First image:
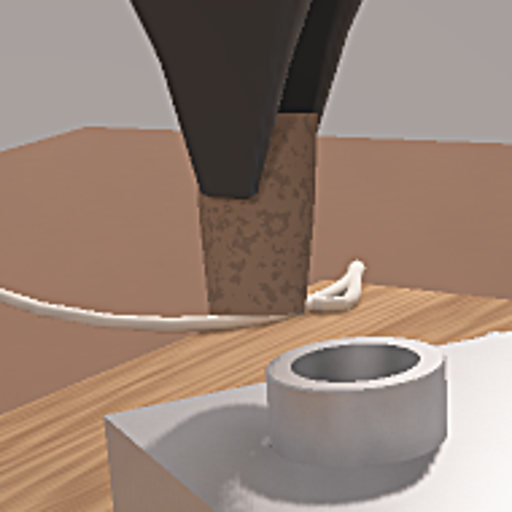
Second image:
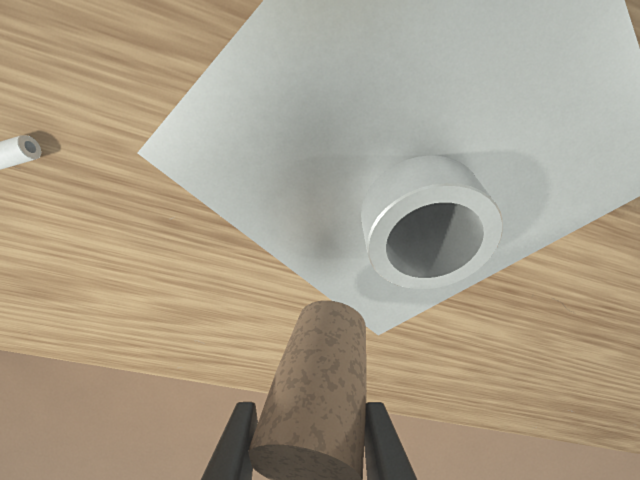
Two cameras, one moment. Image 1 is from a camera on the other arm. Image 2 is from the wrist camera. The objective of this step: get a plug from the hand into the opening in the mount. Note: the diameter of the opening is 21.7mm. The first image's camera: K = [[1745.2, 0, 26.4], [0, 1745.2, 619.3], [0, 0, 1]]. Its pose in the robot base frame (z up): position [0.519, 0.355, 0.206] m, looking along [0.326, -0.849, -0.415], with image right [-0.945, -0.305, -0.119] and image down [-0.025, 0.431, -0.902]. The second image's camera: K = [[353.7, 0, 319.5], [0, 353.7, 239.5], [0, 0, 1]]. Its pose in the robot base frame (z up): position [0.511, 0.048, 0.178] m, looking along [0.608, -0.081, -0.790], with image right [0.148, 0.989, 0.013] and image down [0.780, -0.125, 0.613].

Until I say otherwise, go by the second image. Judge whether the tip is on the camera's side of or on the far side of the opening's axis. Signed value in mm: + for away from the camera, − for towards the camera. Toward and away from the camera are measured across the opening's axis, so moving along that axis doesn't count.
19.2

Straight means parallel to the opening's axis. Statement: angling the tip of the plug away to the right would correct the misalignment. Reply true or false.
false

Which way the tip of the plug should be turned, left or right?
It should be turned to the left.
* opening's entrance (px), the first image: [354, 362]
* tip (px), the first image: [257, 312]
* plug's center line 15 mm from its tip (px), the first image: [256, 229]
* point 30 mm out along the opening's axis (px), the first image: [347, 184]
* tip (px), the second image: [332, 323]
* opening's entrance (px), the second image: [434, 243]
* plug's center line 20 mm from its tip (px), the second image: [318, 395]
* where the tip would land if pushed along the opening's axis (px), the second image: [331, 317]
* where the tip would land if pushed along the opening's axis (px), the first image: [258, 322]
